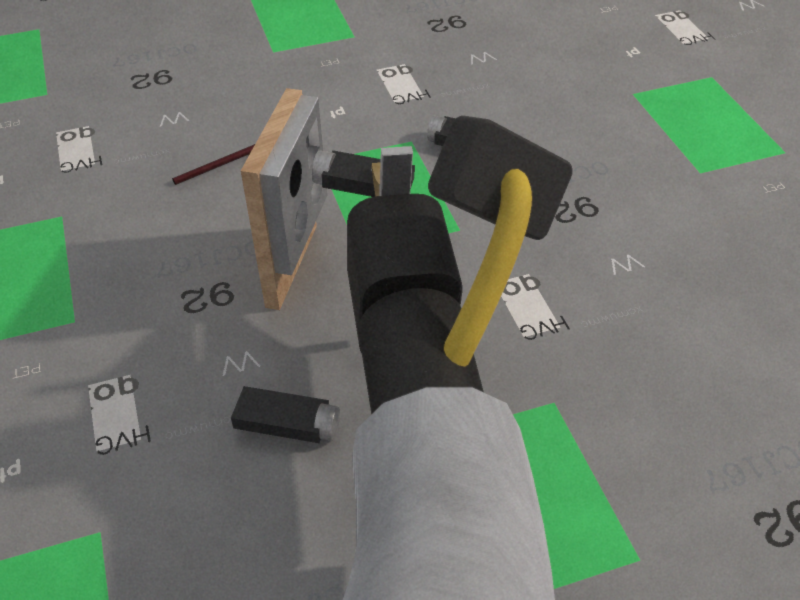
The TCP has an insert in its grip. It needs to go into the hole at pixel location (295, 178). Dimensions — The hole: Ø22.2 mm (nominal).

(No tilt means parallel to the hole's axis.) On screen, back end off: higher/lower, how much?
Lower, 2°
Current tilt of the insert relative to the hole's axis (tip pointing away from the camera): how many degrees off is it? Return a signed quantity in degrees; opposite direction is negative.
-3
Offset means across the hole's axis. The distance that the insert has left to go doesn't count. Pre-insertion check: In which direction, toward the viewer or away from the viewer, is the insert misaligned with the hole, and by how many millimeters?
Away from the viewer, 8.8 mm
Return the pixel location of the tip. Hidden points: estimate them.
[316, 166]
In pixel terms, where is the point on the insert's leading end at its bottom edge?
[313, 182]
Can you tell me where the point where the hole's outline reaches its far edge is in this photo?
[301, 179]
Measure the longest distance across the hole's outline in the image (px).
38
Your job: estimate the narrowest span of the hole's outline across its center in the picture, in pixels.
11
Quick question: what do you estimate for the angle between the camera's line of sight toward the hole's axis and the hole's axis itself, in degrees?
73
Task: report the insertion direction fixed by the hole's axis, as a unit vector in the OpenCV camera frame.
[-0.97, -0.16, 0.16]
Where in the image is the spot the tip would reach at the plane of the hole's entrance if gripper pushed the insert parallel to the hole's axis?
[302, 164]
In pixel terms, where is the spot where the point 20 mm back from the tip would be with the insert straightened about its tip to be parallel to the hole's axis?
[349, 171]
